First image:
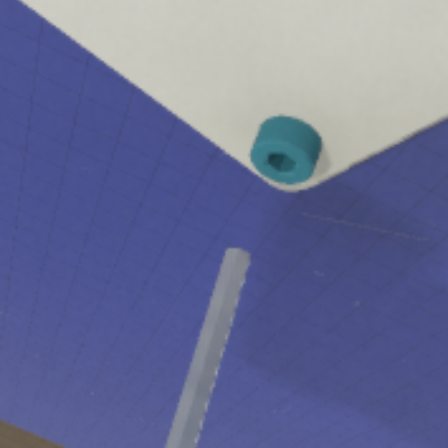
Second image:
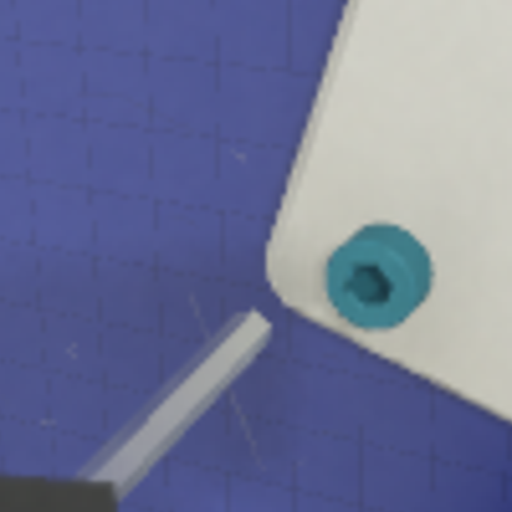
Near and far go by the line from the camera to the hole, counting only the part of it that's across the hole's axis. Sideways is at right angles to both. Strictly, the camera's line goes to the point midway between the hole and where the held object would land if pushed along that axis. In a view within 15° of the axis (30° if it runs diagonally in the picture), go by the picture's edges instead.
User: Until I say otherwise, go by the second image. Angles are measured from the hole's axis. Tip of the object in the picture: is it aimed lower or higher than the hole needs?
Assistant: higher
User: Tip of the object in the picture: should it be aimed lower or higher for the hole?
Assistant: lower
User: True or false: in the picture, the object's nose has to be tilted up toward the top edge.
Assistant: False
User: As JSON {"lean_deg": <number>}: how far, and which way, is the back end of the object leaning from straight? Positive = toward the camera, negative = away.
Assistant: {"lean_deg": -2}
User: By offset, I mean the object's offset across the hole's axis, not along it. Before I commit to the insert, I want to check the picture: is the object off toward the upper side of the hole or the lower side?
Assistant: It's off toward the upper side in the picture.
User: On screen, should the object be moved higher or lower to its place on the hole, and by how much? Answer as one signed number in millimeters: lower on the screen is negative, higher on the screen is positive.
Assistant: -4.8 mm
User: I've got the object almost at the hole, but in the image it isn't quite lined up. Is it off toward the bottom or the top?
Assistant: top
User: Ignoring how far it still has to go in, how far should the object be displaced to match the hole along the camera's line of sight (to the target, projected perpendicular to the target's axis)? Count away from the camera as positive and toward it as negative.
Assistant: -3.8 mm
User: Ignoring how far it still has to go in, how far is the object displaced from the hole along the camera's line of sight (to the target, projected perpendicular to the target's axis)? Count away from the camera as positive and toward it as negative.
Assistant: +3.8 mm
